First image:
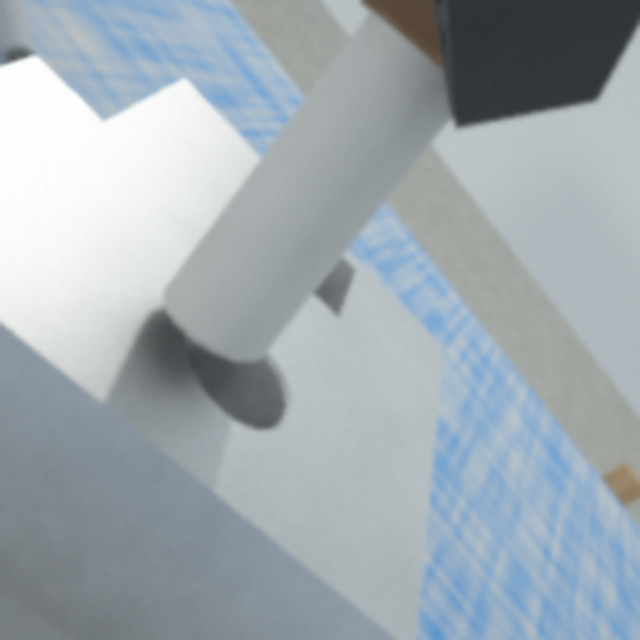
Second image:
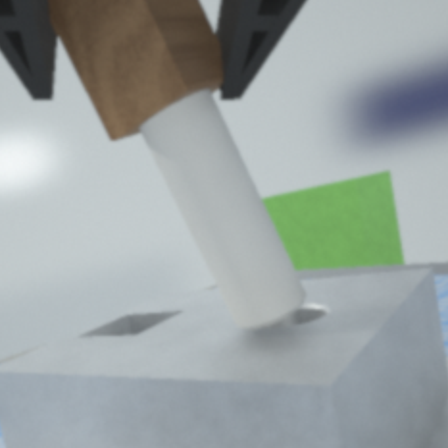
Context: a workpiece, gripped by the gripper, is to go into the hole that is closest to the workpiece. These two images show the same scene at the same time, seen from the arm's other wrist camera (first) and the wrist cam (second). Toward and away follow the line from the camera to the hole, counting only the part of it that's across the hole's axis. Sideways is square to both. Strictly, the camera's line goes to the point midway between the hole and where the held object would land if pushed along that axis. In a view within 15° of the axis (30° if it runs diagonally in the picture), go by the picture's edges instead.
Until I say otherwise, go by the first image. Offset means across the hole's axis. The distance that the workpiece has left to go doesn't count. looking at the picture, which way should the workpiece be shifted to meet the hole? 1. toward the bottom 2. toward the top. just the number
1
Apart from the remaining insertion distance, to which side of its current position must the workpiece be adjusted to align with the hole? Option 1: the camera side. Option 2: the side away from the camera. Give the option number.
2
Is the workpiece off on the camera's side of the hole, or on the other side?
the camera's side
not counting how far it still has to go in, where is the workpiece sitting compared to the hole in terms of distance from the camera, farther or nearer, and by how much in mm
nearer, 2.3 mm
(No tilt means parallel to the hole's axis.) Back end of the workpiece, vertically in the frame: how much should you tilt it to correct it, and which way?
12°, down
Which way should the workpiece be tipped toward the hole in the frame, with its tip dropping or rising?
rising
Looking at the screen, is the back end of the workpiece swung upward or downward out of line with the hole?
upward
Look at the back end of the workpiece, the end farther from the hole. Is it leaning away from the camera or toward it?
Away
